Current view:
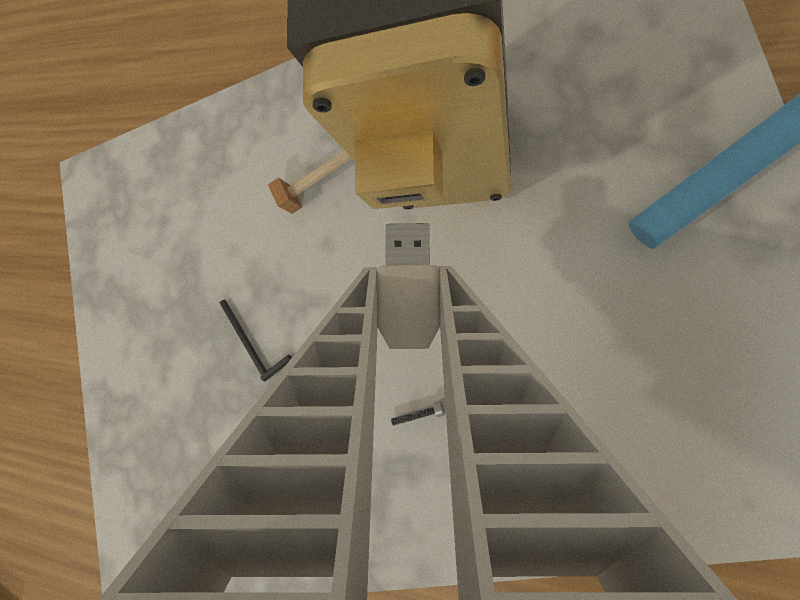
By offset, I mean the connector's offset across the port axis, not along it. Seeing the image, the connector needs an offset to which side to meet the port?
The left
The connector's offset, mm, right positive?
1.7 mm
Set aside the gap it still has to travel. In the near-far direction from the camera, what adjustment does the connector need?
Move it nearer the camera.
